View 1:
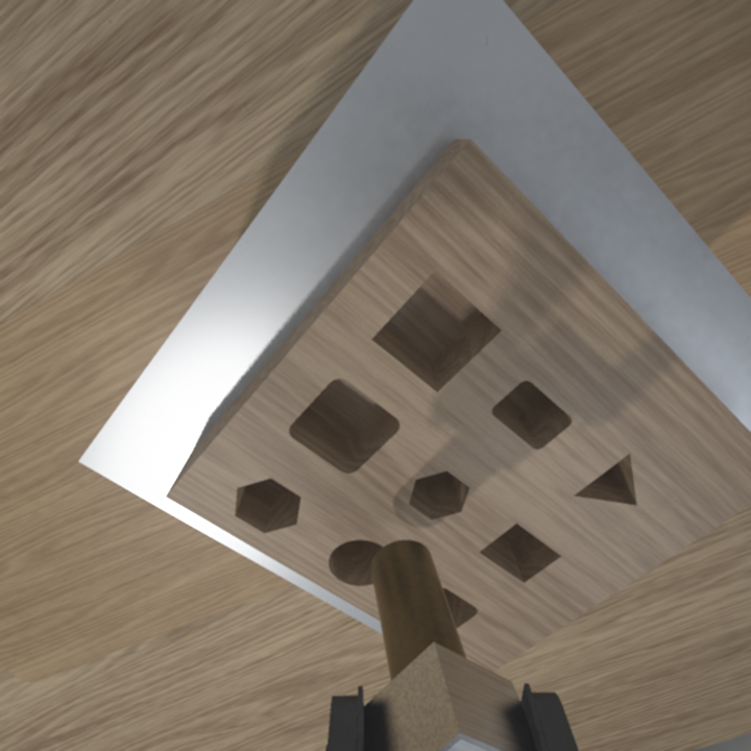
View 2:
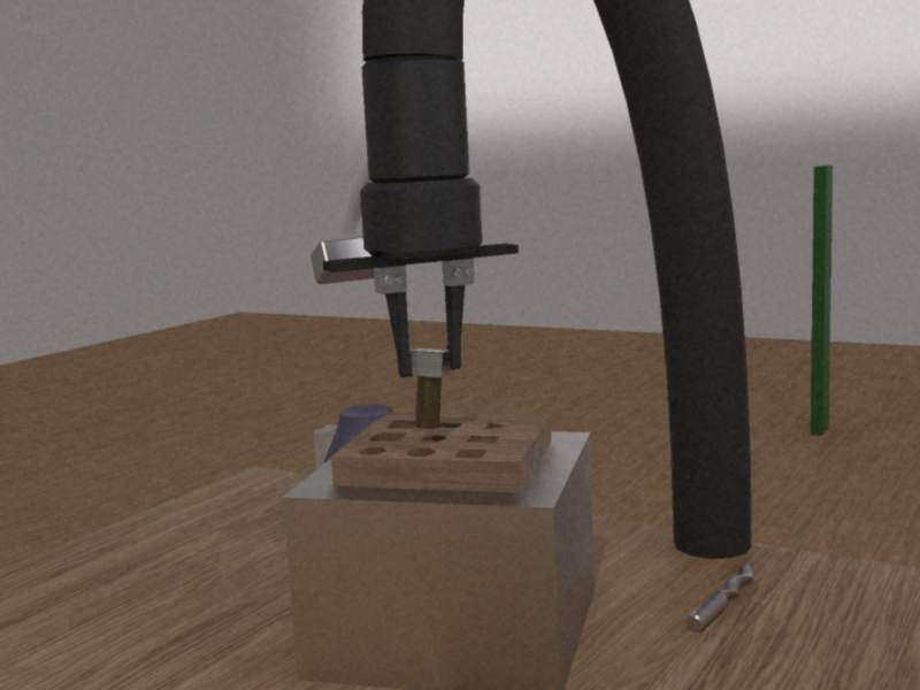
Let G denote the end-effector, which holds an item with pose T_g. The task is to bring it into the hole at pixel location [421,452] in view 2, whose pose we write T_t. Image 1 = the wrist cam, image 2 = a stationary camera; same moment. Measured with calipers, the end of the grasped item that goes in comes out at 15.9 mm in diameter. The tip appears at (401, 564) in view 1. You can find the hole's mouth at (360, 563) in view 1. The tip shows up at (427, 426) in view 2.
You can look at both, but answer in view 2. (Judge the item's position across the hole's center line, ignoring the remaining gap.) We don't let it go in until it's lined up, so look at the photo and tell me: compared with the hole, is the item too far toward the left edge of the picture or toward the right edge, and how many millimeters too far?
Toward the right edge, 5 mm

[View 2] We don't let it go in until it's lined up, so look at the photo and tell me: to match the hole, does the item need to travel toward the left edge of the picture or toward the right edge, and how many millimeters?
Toward the left edge, 5 mm

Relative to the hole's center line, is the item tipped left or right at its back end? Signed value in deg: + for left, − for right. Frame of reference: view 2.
-6

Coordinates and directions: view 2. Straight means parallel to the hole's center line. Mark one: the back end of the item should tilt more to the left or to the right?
left

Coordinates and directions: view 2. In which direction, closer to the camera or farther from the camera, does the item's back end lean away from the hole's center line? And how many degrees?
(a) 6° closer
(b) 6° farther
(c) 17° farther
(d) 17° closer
b

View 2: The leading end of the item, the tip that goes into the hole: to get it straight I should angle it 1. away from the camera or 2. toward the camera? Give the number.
1

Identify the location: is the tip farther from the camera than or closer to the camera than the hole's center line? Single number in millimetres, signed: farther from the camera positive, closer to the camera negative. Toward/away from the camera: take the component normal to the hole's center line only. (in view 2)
16

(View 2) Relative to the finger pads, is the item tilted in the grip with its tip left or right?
left
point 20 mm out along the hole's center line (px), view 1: (358, 626)
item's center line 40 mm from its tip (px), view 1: (444, 731)
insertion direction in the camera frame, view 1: [-0.01, -0.44, 0.90]
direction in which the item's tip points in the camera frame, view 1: [-0.14, -0.39, 0.91]
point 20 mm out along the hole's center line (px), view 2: (419, 421)
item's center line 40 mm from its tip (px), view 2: (430, 365)
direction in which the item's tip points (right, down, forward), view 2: [-0.05, 1.00, 0.08]
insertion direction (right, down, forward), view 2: [0.05, 0.98, 0.18]
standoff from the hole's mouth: 12 mm
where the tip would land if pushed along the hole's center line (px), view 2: (428, 444)
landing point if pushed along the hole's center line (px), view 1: (399, 529)

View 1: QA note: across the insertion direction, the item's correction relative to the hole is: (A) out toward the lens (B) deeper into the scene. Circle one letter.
B

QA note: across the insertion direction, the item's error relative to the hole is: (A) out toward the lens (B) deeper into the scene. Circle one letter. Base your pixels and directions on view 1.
A

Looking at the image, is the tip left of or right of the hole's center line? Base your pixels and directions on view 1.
right

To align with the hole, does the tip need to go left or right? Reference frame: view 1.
left
